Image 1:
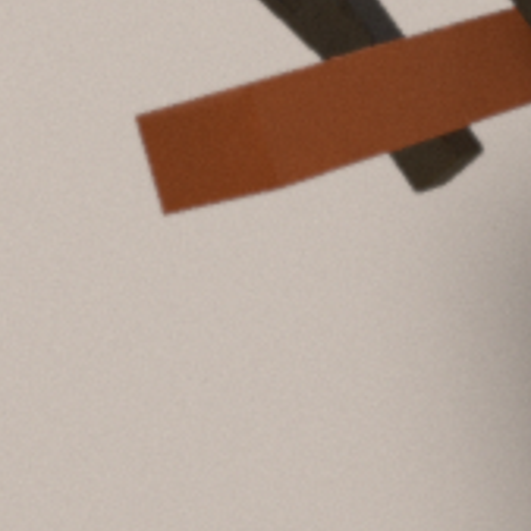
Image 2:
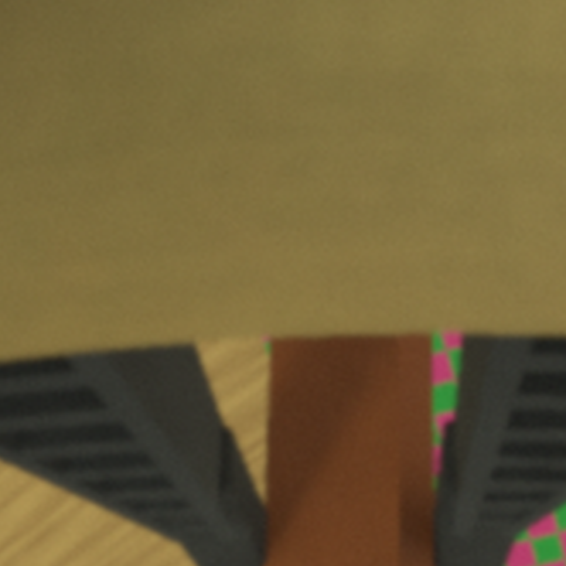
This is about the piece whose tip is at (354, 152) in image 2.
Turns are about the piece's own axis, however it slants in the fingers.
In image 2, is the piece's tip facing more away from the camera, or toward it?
away
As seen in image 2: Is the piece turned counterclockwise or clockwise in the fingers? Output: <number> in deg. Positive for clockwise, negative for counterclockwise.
-22.4
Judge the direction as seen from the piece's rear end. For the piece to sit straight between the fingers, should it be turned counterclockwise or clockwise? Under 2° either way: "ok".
clockwise
